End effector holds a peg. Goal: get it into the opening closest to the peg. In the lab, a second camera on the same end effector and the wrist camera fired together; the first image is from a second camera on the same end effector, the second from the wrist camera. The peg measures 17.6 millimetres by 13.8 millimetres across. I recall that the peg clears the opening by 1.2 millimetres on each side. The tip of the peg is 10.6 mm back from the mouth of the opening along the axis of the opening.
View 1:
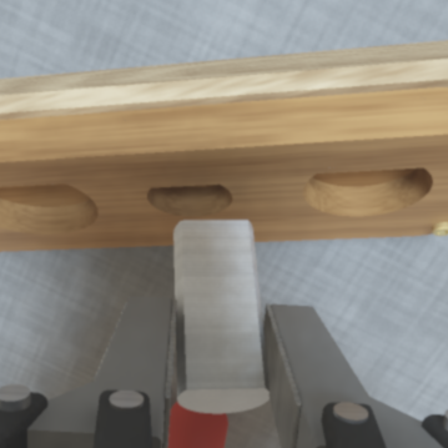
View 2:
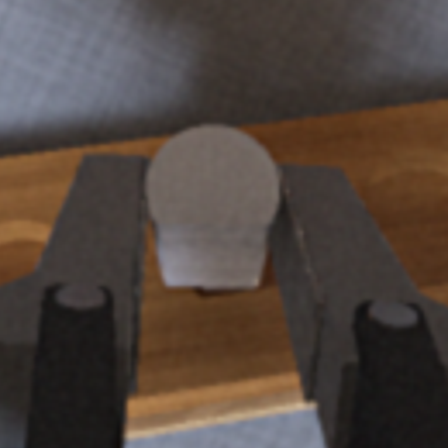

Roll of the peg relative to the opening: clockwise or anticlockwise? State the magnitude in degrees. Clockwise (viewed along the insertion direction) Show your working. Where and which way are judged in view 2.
Across its tip, its midline runs from [159, 255] to [263, 258]
Matched to the opening, that would run from [160, 266] to [261, 248]
So it's rolled about 12° clockwise
So: 12° clockwise

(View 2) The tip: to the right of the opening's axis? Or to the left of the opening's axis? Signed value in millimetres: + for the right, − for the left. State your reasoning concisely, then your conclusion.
Tip at [211, 257], opening at [237, 259]
Gap along the axis ≈ 10.6 mm
Pushed straight in, it lands at [207, 281]
Its miss has a component of 25.4 px to the left
Scale that way ≈ 5.58 px/mm
Offset = 25.4 / 5.58 = 4.6 mm
So: -4.6

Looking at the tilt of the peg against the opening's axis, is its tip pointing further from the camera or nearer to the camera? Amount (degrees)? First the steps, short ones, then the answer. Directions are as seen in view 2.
If it were straight, the peg would be seen about 24° from end-on
It's seen about 14° from end-on
Its tail end leans 24 - 14 = 10° nearer to the camera, so its tip points further from the camera
So: 10° further

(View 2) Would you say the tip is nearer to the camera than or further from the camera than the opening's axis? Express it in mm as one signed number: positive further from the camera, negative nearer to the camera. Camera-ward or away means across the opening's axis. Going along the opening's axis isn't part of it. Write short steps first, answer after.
View 2: tip at [211, 257], opening at [237, 259]
View 1: tip at [213, 233], opening at [189, 198]
Let g be the gap along the axis, d the offset away from view 2's camera, and s the offset to the right in view 2
s ≈ -4.6 mm
In view 2 it looks -0.6 mm out along the axis: 0.41 g + 0.91 d + 0.03 s = -0.6
In view 1 it looks 7.5 mm out along the axis: 0.89 g + 0.44 d - 0.08 s = 7.5
Solving: g = 10.6 mm, d = -5.3 mm
So: -5.3
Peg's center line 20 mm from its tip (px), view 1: [218, 314]
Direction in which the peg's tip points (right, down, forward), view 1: [-0.03, -0.83, 0.55]
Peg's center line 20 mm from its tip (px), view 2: [211, 224]
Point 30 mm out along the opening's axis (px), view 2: [255, 179]
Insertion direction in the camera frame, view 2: [-0.03, 0.59, 0.81]
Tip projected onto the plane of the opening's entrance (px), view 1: [214, 190]

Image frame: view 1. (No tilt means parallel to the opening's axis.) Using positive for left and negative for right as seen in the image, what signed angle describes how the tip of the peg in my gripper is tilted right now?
4°
